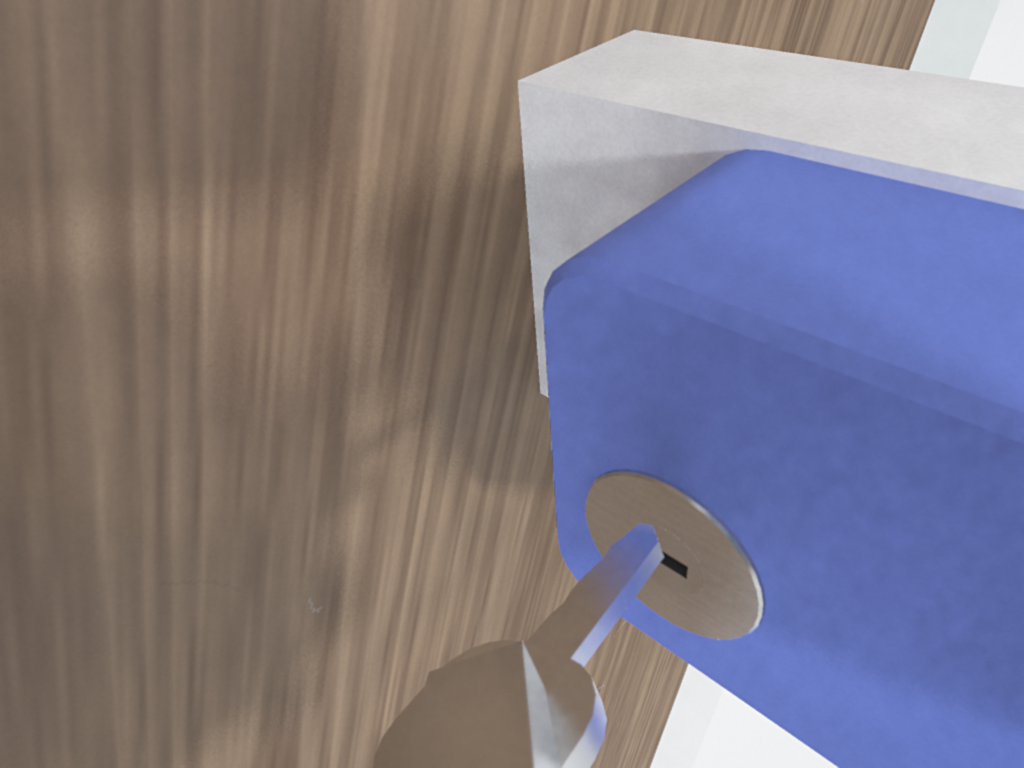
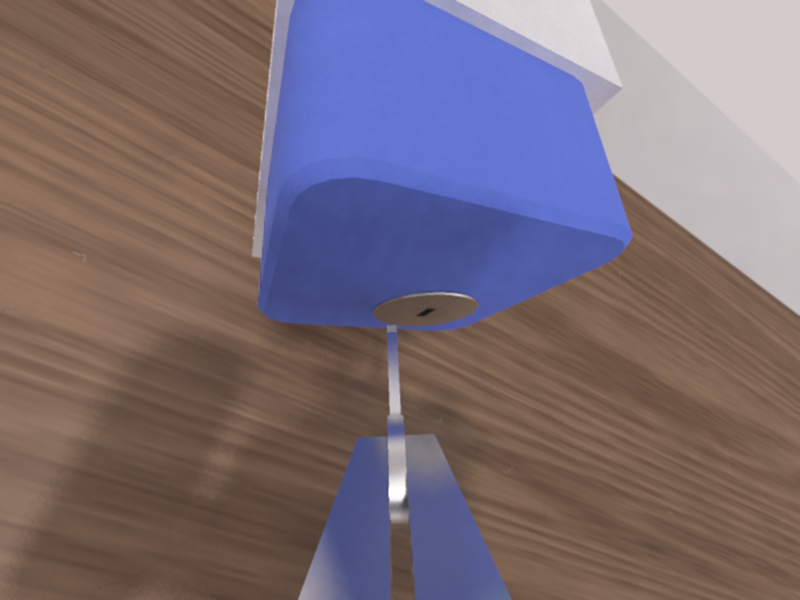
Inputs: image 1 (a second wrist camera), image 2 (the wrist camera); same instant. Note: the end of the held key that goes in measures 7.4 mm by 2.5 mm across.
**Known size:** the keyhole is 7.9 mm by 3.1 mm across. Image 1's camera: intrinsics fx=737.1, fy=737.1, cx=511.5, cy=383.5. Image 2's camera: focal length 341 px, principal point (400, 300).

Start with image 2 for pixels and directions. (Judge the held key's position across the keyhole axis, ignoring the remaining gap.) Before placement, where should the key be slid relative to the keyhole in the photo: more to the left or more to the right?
It should be slid more to the right.

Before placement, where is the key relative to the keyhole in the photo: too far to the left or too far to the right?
It's too far to the left.

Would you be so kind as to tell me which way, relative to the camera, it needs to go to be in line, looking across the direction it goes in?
Away from the camera

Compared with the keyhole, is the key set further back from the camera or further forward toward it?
Further forward

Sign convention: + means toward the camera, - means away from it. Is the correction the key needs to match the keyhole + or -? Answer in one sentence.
The correction is -.

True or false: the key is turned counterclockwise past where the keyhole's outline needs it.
True

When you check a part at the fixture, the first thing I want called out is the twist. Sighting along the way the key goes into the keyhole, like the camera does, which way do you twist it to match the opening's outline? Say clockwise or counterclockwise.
clockwise

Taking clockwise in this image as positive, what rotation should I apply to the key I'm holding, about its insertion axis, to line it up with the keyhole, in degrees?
+24°

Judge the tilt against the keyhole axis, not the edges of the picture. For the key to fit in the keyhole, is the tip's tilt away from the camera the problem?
Yes
